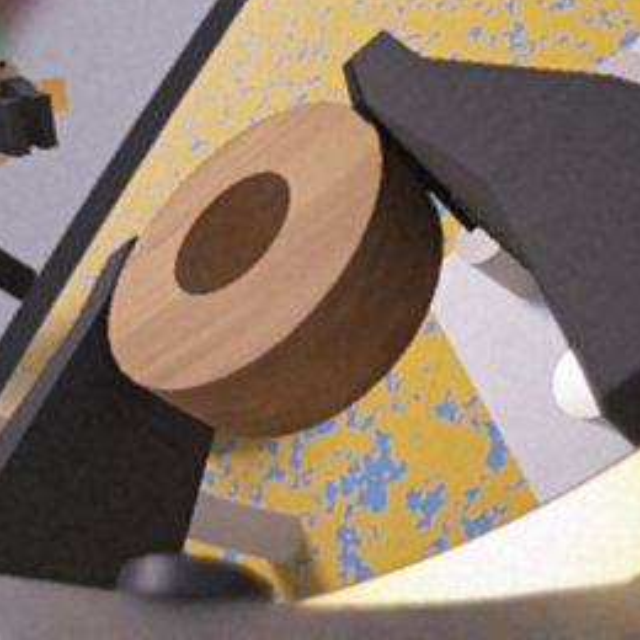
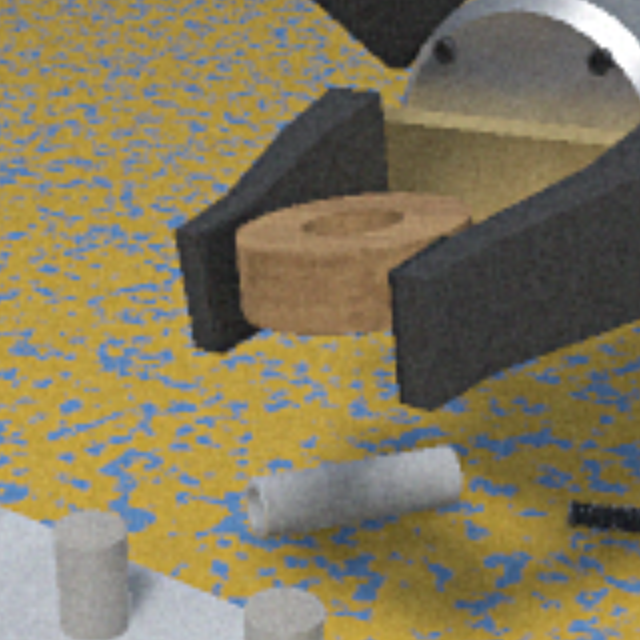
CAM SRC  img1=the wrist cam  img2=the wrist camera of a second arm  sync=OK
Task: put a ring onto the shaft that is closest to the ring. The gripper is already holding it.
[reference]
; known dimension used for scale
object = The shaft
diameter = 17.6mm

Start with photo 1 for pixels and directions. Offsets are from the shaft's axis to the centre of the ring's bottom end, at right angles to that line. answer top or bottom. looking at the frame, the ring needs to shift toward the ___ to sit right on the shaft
top
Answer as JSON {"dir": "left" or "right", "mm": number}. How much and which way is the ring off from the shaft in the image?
{"dir": "left", "mm": 10}
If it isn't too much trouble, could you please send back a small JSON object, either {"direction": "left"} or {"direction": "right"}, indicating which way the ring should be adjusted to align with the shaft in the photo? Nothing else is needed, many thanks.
{"direction": "right"}
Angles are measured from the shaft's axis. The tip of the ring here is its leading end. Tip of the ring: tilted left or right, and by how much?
Left by 9.9°
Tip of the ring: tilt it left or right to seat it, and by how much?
Right by 9.9°
